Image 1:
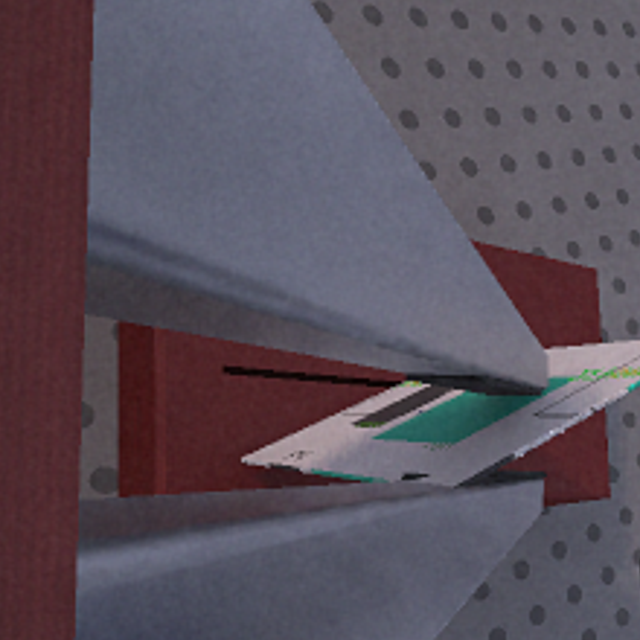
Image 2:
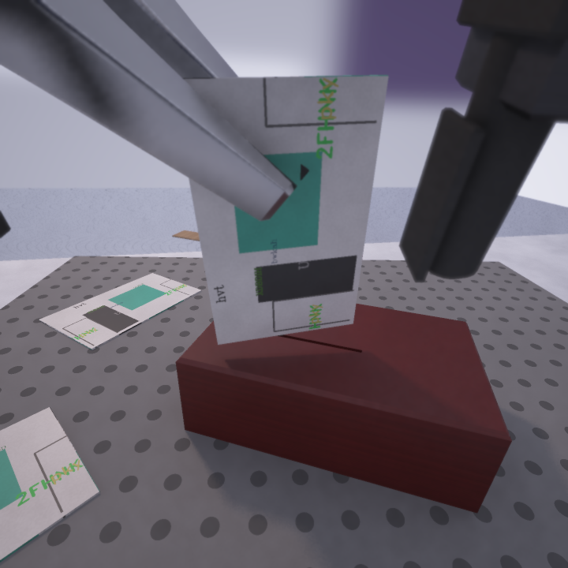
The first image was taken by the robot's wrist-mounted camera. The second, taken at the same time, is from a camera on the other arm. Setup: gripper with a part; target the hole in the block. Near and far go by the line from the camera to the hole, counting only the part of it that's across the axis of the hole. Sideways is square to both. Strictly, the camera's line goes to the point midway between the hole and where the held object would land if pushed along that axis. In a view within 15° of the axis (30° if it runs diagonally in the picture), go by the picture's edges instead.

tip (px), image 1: (360, 405)
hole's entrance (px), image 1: (355, 381)
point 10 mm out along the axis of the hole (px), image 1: (373, 372)
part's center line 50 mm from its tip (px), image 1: (477, 404)
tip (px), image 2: (287, 333)
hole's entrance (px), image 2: (295, 338)
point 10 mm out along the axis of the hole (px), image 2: (296, 317)
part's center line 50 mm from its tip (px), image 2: (286, 214)
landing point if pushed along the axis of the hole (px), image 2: (287, 346)
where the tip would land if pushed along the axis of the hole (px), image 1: (348, 409)

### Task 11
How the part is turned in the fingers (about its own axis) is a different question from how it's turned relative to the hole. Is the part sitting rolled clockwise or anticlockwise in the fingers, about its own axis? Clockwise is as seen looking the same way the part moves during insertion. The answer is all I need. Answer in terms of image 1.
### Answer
anticlockwise

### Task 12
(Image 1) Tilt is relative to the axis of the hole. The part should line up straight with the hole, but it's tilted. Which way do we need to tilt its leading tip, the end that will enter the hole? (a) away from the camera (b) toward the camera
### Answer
b

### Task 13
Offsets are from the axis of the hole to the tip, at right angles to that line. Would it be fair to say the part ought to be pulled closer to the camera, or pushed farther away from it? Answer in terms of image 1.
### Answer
pushed

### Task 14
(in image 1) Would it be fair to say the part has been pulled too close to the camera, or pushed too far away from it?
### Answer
pulled

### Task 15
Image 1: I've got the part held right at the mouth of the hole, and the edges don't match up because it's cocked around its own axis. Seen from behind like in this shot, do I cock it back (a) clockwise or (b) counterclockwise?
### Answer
a

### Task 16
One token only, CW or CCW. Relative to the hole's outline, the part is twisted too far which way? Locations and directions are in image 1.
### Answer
CCW

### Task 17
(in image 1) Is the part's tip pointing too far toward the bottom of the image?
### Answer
No

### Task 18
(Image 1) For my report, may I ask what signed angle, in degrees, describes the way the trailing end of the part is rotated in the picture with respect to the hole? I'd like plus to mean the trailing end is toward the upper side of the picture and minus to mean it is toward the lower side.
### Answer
-8°
